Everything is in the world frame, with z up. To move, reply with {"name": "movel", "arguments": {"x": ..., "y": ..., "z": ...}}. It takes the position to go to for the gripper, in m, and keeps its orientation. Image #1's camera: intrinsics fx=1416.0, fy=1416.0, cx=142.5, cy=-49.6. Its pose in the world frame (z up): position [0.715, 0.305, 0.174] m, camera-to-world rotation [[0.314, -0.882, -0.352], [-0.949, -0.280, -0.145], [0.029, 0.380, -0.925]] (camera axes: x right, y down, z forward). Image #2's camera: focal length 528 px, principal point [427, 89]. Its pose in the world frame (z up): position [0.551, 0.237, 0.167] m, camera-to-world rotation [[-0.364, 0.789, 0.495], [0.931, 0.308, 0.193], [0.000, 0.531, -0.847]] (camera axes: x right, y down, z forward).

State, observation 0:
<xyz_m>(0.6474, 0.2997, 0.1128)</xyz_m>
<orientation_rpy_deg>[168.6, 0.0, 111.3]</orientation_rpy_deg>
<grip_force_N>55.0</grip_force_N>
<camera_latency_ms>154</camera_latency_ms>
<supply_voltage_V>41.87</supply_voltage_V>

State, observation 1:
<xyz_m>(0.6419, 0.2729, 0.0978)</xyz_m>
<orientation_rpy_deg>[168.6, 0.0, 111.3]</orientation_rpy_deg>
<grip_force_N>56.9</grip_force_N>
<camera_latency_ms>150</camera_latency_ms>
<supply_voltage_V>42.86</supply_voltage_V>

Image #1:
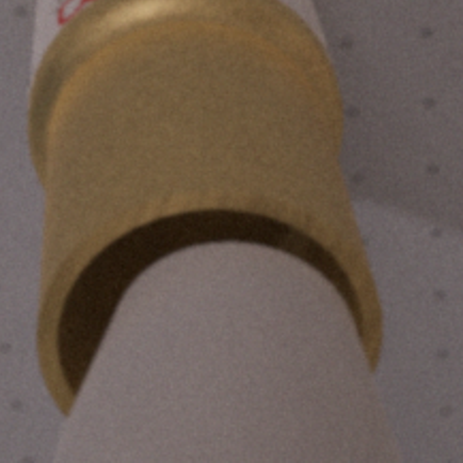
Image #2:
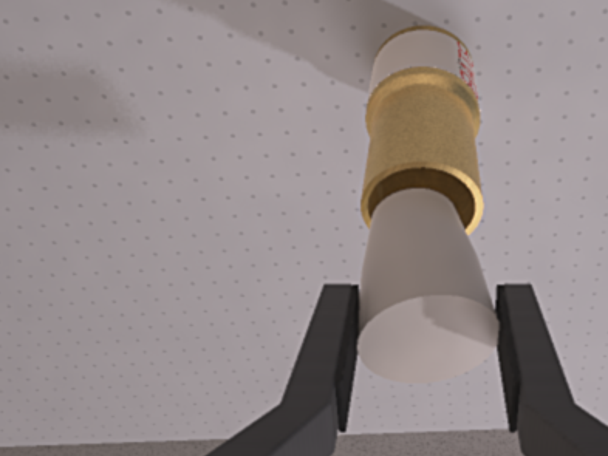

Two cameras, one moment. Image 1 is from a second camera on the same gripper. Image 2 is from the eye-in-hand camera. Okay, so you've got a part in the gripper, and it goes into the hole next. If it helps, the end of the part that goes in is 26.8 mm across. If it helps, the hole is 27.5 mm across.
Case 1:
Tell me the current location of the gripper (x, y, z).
(0.6419, 0.2729, 0.0978)
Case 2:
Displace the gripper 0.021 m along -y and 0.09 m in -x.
{"name": "movel", "arguments": {"x": 0.5519, "y": 0.2519, "z": 0.0978}}
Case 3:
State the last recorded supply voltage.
42.86 V
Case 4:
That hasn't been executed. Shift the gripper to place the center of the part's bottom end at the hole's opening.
{"name": "movel", "arguments": {"x": 0.6398, "y": 0.2742, "z": 0.0952}}
